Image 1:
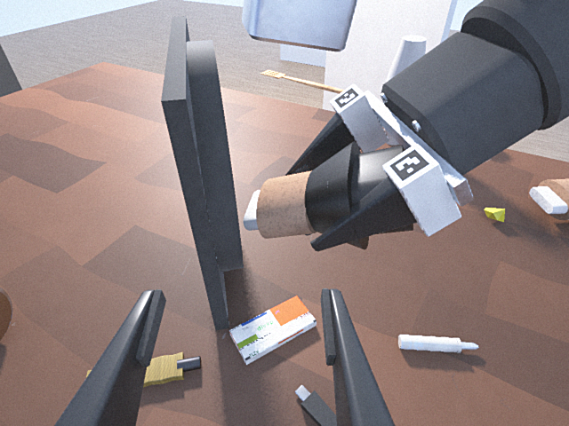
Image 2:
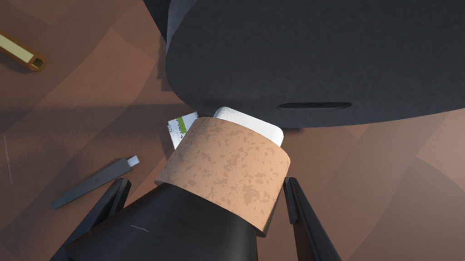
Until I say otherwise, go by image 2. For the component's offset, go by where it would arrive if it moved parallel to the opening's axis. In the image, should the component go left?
No
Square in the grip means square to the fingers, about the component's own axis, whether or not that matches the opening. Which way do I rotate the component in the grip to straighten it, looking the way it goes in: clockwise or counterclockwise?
counterclockwise
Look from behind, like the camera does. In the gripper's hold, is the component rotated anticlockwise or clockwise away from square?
It's rotated clockwise by 3 degrees.
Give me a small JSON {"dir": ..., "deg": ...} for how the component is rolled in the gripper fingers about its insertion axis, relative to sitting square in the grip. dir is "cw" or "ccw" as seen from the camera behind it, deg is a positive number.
{"dir": "cw", "deg": 3}
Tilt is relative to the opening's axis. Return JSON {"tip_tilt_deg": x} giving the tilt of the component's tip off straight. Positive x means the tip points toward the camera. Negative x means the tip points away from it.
{"tip_tilt_deg": -27}
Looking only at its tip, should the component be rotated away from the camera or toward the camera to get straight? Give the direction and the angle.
Toward the camera, 27°
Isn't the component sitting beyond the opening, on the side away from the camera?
No
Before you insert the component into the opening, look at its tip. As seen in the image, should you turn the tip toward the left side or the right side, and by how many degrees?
The left side, 19 degrees
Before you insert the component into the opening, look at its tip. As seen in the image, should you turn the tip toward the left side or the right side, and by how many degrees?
The left side, 19 degrees
